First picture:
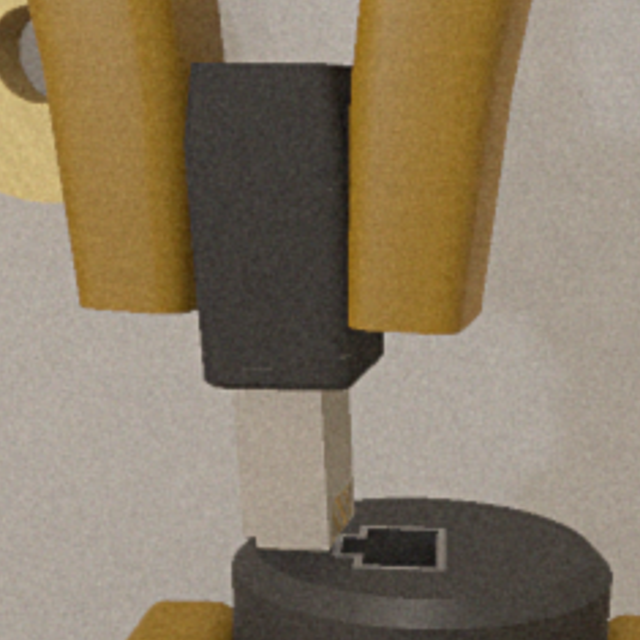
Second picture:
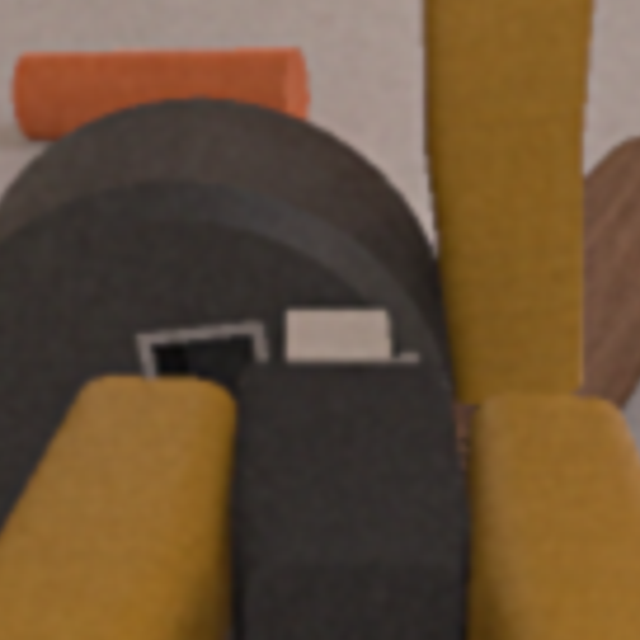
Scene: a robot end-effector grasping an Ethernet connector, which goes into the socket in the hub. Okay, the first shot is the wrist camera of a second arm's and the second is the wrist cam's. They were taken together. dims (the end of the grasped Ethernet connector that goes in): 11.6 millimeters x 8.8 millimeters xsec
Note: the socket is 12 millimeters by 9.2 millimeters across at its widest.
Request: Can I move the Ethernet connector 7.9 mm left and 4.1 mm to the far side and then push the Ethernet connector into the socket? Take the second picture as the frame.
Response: No. Tilt the Ethernet connector's rear end 3° left, pivoting on its tip. Roll it 8° counterclockwise, as seen from its rear end. Then make that move, and push it straight in.
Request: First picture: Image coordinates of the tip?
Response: [308, 532]
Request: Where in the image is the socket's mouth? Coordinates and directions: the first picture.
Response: [401, 547]
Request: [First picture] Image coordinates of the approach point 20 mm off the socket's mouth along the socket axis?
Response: [405, 337]
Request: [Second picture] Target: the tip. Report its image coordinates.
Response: [336, 389]
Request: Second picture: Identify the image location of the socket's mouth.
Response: [215, 417]
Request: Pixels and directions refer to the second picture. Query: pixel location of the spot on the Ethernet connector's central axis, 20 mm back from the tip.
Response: [344, 519]
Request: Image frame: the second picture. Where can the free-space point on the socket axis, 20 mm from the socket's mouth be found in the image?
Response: [191, 552]
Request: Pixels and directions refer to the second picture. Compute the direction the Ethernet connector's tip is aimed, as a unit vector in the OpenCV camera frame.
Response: [-0.12, -0.43, 0.90]
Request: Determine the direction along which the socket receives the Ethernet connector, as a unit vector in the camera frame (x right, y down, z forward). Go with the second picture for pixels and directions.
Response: [-0.07, -0.43, 0.90]
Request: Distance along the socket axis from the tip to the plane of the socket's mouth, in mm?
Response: 1.7 mm
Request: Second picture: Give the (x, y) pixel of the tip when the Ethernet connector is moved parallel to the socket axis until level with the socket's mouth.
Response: [337, 378]
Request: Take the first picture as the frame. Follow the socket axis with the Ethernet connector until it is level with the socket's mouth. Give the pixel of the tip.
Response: [308, 550]
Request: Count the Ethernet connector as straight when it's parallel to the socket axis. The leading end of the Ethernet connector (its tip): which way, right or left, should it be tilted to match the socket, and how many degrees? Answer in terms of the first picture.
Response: Left, 3°
